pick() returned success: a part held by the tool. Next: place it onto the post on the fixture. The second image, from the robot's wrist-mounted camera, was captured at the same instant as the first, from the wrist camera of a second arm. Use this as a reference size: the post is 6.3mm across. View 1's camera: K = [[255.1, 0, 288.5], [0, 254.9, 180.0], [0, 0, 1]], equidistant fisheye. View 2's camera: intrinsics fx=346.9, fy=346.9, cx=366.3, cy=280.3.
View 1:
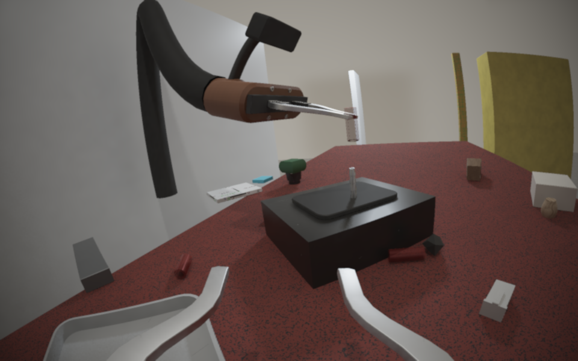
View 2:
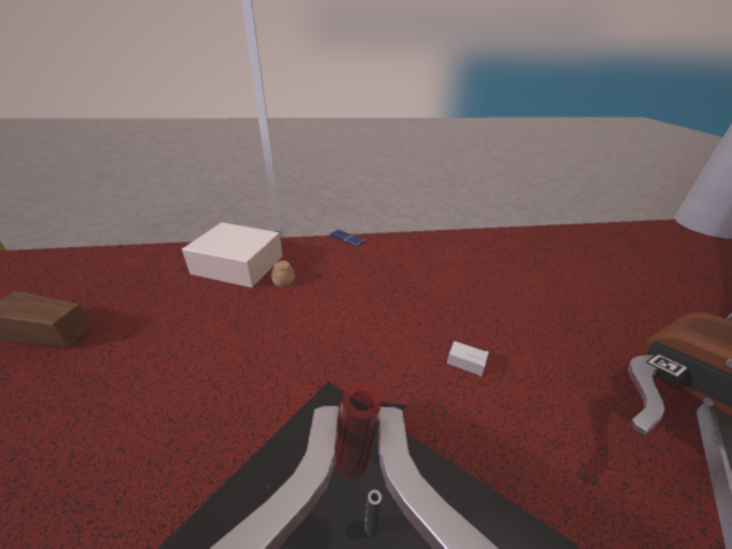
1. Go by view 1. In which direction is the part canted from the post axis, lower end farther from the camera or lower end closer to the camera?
Farther

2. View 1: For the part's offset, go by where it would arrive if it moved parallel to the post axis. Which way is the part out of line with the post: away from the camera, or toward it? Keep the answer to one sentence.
It is out of line away from the camera.

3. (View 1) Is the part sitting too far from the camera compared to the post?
Yes
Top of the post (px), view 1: (351, 168)
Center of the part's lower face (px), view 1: (353, 140)
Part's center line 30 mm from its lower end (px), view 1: (350, 108)
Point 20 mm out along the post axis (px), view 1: (350, 146)
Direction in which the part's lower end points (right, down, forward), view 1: [0.14, 0.93, 0.33]
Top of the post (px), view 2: (374, 497)
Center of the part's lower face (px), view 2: (350, 461)
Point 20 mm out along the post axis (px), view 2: (376, 470)
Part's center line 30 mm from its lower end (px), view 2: (361, 403)
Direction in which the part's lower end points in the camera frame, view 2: [-0.13, 0.83, 0.54]
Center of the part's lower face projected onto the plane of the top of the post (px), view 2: (350, 495)
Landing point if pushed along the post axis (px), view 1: (355, 166)

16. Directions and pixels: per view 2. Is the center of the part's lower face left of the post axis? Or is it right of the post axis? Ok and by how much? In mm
Left, 9.1 mm
